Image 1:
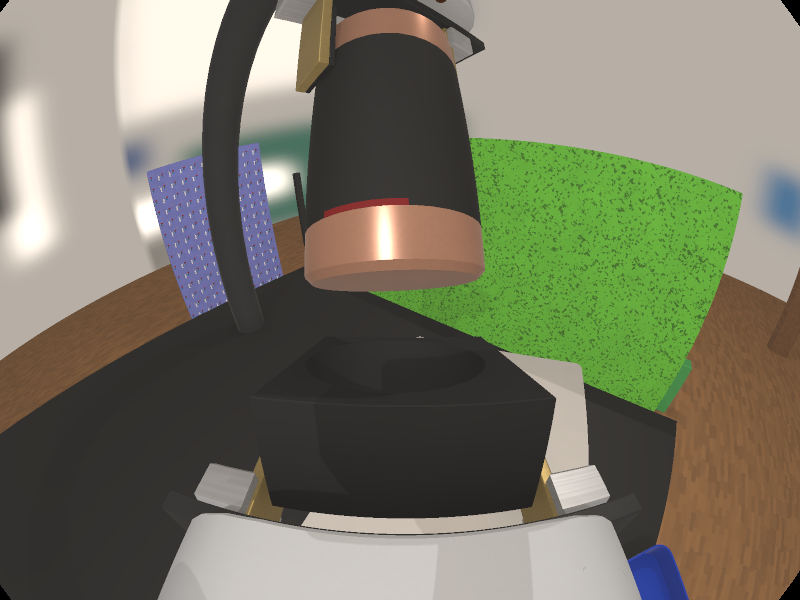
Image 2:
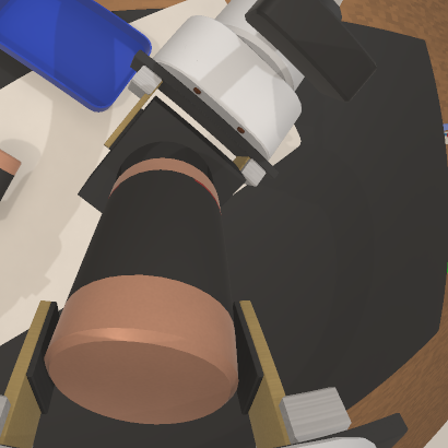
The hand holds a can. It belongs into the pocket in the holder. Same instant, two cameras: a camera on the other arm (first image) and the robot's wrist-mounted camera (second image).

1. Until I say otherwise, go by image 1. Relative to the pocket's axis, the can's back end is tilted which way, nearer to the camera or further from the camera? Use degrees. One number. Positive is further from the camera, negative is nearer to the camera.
8

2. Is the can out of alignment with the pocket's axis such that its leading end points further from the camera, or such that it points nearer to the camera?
Nearer

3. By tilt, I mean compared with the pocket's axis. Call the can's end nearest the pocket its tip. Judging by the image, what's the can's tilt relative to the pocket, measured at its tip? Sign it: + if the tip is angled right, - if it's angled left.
2°

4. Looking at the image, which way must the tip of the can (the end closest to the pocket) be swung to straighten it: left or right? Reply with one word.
left
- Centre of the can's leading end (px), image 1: (395, 283)
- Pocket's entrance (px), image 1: (395, 359)
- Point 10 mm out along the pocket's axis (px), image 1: (395, 327)
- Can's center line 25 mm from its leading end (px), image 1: (391, 203)
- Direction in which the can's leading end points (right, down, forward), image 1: [0.04, 1.00, -0.07]
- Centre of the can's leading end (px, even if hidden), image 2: (164, 207)
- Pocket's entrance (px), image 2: (164, 190)
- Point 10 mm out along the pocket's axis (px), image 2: (164, 197)
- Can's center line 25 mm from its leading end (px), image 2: (160, 238)
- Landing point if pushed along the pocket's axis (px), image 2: (164, 190)
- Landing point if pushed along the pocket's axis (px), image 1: (395, 359)
